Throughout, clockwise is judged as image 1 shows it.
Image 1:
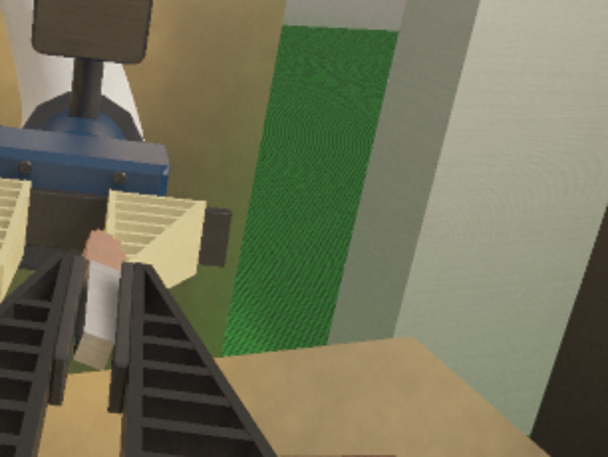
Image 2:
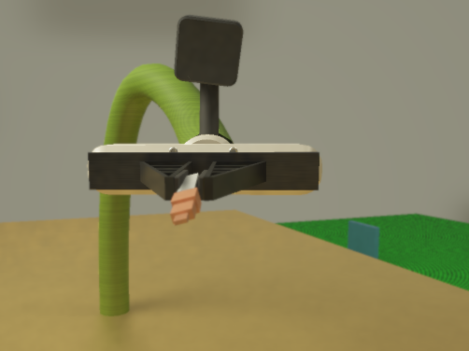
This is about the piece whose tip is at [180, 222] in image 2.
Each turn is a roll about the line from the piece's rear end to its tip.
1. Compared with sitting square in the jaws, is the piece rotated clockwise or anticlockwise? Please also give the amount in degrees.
clockwise, 15°

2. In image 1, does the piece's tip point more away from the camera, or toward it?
away
